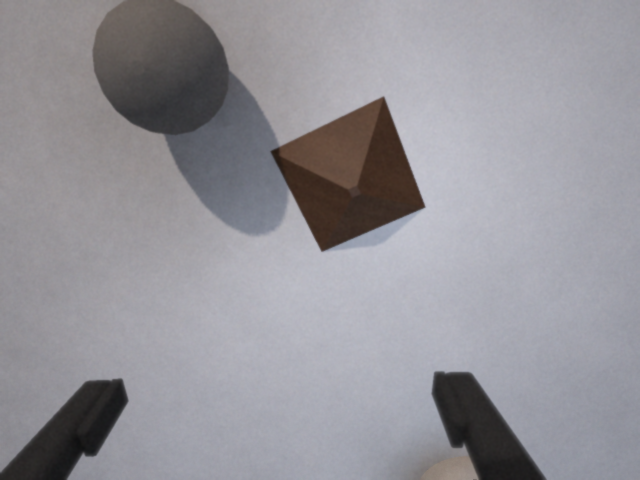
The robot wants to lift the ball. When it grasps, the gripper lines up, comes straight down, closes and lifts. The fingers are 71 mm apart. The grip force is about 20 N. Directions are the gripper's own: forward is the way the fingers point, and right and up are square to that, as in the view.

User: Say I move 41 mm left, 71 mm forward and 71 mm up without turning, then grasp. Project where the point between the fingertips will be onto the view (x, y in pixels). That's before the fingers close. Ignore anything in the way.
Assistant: (164, 66)

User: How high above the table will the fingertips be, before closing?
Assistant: 24 mm

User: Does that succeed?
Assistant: Yes.
